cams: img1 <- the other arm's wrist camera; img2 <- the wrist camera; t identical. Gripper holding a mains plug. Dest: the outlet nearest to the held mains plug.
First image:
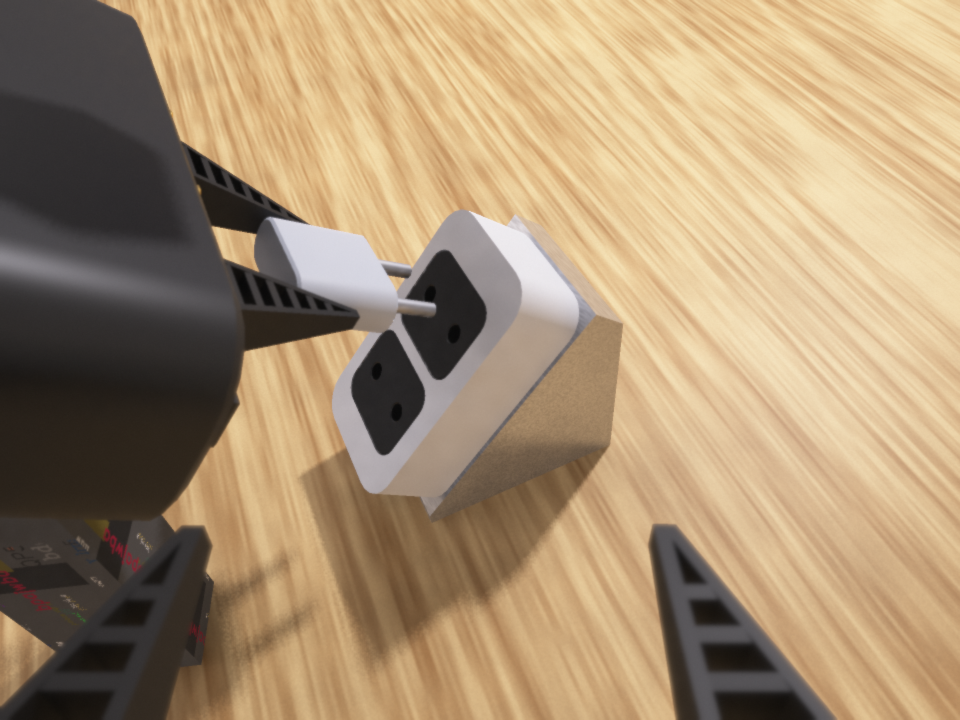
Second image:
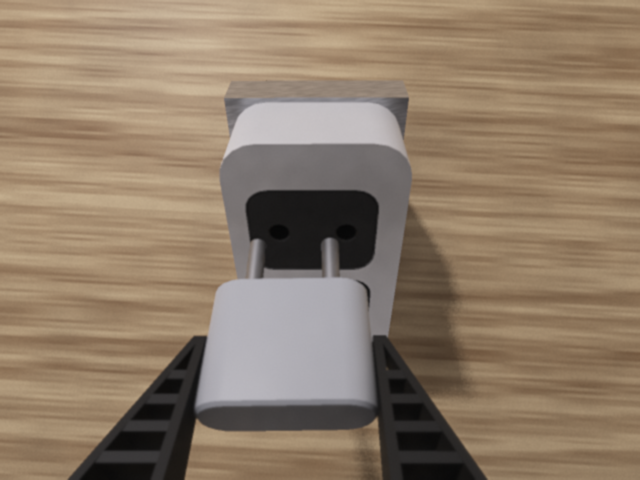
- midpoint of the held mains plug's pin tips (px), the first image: (420, 290)
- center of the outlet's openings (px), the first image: (440, 313)
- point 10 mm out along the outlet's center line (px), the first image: (415, 306)
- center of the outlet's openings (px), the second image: (312, 233)
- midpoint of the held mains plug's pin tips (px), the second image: (294, 242)
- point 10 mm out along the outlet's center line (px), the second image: (311, 257)
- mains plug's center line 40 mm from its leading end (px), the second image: (287, 388)
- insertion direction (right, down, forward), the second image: [0.01, -0.65, 0.76]
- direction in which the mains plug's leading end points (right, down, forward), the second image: [-0.01, -0.73, 0.68]
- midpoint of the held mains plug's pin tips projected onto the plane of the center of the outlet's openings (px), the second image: (295, 224)
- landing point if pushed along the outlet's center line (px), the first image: (440, 296)
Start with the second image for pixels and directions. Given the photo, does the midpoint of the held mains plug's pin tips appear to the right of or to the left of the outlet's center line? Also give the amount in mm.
left, 5 mm
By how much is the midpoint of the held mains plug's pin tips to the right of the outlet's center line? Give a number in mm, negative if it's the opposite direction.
-5
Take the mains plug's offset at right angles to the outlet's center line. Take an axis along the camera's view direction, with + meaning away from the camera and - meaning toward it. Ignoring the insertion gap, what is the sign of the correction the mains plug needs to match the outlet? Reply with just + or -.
+
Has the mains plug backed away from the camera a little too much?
No
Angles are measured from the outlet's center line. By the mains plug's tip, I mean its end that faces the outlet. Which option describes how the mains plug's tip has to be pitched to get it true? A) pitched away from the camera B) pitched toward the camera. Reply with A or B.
A
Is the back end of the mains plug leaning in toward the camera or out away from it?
away
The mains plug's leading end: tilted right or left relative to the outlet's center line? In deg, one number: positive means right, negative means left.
-1
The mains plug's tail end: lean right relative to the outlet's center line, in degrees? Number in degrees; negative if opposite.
+1
